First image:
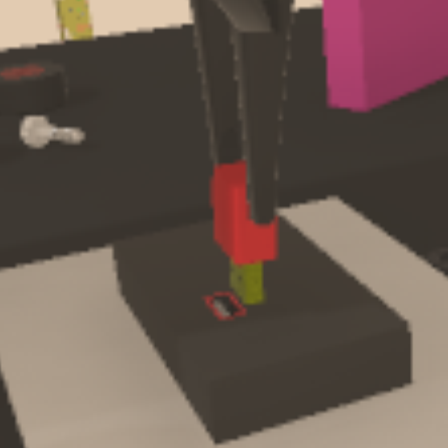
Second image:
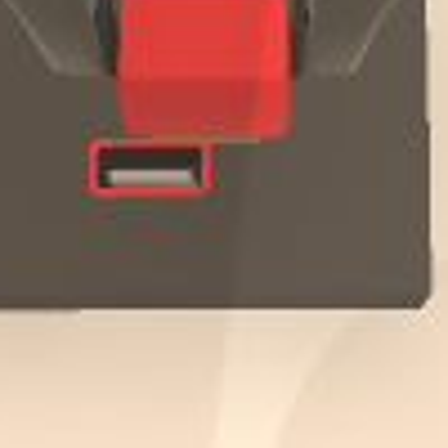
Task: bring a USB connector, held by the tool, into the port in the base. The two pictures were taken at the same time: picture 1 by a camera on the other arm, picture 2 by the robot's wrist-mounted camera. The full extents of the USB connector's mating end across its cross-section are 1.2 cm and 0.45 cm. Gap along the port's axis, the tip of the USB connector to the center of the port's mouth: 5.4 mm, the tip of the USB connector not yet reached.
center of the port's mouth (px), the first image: [224, 305]
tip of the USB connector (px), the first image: [246, 293]
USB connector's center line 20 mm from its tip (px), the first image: [243, 219]
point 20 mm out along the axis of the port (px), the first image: [215, 232]
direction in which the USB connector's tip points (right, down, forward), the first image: [-0.03, 0.91, 0.42]
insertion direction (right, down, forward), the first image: [0.04, 0.91, 0.41]
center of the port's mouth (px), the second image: [149, 166]
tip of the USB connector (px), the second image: [208, 124]
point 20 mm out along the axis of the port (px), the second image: [131, 128]
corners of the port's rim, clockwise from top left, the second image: [97, 146], [201, 145], [201, 186], [96, 187]
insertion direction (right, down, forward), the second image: [0.05, 0.05, 1.00]
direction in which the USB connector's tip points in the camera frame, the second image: [0.01, 0.11, 0.99]
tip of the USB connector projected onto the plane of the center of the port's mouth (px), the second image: [211, 135]
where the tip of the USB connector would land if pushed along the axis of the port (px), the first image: [249, 313]

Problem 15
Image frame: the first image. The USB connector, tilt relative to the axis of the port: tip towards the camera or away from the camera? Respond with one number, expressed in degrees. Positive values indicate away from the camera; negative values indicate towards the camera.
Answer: 1

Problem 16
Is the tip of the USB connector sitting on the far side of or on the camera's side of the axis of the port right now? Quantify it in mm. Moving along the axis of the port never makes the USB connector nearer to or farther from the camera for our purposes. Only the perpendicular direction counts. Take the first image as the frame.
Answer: 6.0 mm to the camera's side

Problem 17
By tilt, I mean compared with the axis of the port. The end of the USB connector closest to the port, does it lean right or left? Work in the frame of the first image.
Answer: It leans left.

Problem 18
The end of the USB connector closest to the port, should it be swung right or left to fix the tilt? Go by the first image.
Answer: It should be swung right.

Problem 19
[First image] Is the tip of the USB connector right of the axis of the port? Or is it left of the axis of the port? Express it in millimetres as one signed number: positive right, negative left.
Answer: 5.7

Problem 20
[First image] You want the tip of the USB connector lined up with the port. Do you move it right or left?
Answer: left
